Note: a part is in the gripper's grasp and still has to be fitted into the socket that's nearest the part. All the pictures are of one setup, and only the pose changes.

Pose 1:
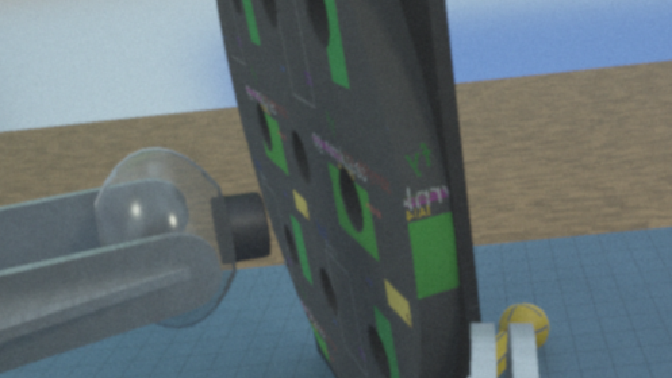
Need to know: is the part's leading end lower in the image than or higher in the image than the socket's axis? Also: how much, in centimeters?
Lower, 0.02 cm

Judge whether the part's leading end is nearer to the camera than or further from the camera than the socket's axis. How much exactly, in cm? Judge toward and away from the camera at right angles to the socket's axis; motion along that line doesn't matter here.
Nearer, 0.25 cm

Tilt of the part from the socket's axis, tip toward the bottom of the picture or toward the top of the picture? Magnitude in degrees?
Down, 6°

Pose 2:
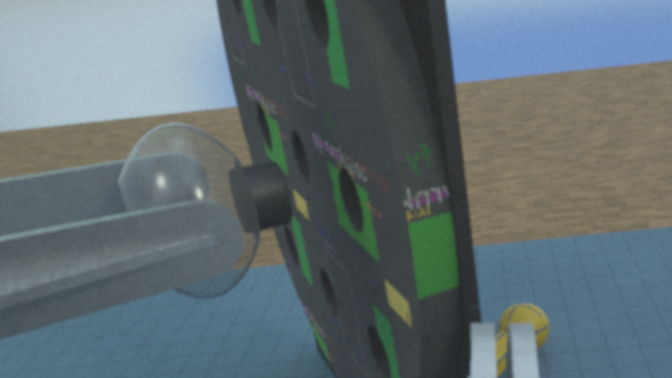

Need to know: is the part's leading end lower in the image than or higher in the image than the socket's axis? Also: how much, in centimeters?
Higher, 0.83 cm

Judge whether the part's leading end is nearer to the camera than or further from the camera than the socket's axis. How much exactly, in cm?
Further, 0.19 cm

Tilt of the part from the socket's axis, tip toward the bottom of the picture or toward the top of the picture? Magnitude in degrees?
Down, 2°
